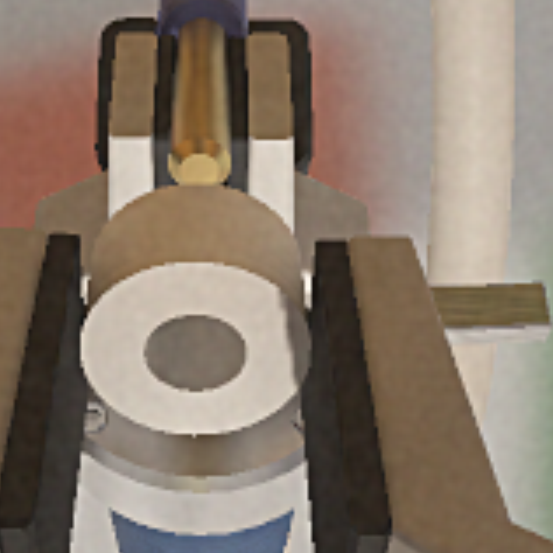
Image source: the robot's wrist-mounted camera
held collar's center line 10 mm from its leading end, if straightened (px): [194, 348]
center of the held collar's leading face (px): [196, 269]
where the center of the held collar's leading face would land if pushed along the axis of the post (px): [199, 123]
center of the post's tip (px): [199, 170]
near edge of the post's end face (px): [199, 153]
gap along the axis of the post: 24 mm
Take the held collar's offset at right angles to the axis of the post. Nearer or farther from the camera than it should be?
nearer
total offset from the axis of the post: 6 mm
